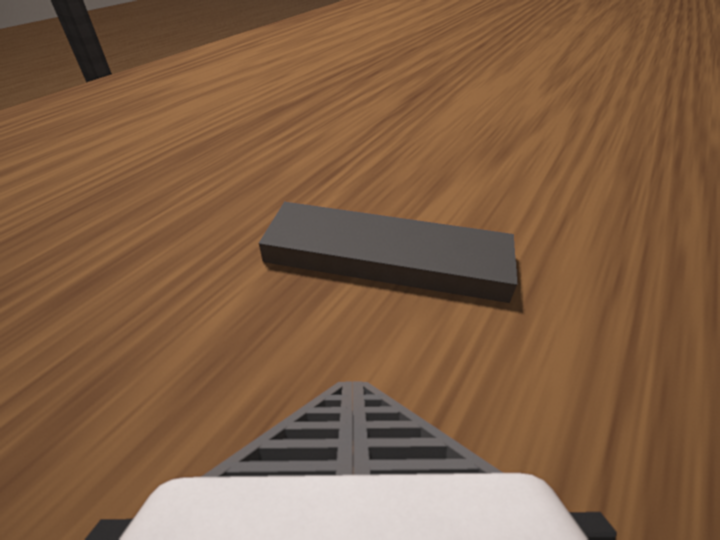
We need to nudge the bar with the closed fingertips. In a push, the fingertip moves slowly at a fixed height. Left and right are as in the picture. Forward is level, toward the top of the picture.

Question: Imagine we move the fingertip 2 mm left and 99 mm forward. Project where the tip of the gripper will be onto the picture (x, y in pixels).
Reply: (352, 220)

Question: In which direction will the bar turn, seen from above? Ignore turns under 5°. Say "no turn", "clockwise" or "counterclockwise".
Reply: clockwise
